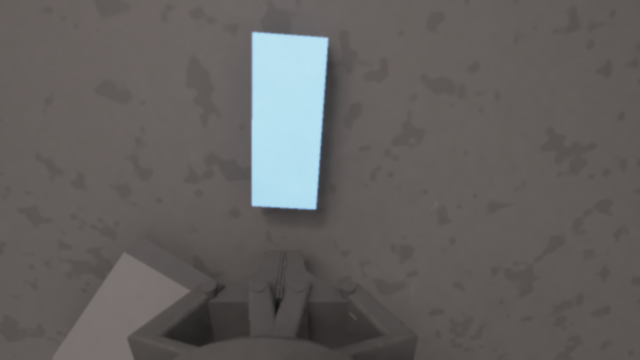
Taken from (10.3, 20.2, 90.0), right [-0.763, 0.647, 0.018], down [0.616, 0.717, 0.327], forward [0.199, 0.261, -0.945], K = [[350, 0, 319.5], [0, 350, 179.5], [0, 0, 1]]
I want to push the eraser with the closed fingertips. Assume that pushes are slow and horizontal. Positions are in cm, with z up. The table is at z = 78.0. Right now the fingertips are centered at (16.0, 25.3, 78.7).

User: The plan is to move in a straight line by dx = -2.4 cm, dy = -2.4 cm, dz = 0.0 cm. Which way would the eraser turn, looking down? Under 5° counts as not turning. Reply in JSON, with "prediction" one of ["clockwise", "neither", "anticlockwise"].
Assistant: {"prediction": "neither"}
